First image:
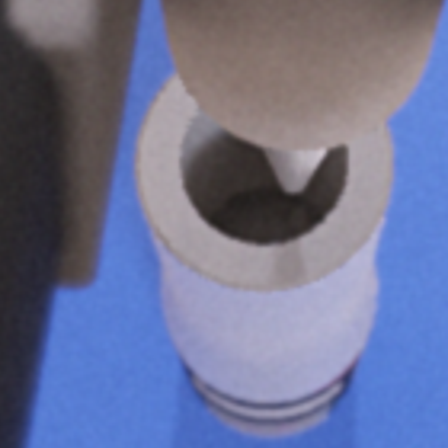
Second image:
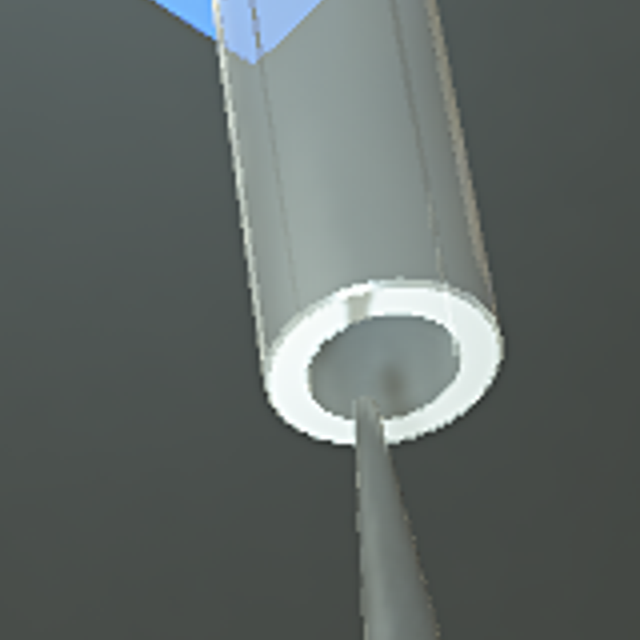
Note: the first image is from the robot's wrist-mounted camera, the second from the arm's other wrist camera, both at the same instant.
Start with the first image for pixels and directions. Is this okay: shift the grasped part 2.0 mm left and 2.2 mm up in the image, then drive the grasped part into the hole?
Yes. It's already straight, so go ahead.
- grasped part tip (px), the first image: [293, 180]
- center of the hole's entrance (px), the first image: [264, 161]
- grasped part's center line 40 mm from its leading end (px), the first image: [299, 31]
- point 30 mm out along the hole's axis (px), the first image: [260, 58]
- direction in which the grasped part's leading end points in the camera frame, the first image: [-0.04, 0.26, 0.96]
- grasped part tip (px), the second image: [364, 403]
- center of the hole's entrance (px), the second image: [383, 369]
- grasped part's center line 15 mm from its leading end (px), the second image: [390, 569]
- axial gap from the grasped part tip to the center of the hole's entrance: 4.8 mm
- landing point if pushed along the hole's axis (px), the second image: [356, 353]
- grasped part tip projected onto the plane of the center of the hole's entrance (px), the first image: [292, 192]
